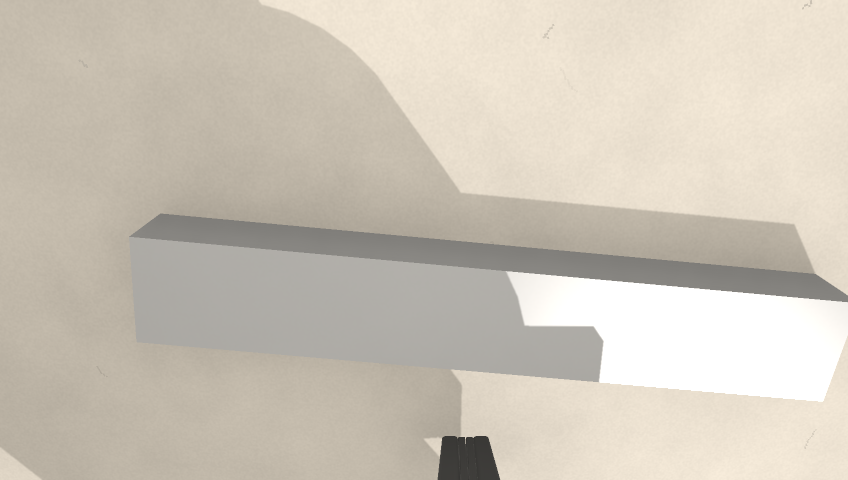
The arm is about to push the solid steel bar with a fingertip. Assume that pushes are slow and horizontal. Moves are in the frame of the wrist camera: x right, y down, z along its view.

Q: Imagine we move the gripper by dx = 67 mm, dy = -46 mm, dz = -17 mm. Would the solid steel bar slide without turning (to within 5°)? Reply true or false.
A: false

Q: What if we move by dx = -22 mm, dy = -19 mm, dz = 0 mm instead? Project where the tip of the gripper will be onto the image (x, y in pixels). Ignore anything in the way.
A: (383, 393)
